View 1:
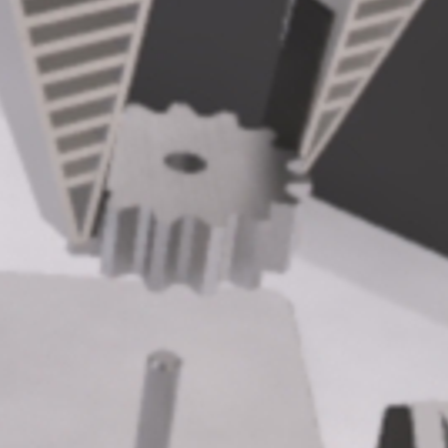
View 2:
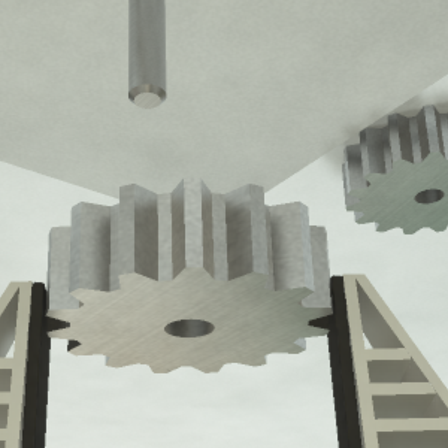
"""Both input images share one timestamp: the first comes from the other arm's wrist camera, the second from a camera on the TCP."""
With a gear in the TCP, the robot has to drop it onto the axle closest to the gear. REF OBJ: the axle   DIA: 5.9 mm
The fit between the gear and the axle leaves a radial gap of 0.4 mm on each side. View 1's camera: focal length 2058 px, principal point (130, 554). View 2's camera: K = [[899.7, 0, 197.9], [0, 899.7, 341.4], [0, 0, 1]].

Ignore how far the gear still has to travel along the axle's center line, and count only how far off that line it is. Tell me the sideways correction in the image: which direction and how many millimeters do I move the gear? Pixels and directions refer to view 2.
Left, 6 mm
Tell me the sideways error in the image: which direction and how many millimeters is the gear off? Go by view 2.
Right, 6 mm
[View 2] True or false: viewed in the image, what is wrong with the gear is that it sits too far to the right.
True
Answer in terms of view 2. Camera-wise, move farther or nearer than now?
Farther
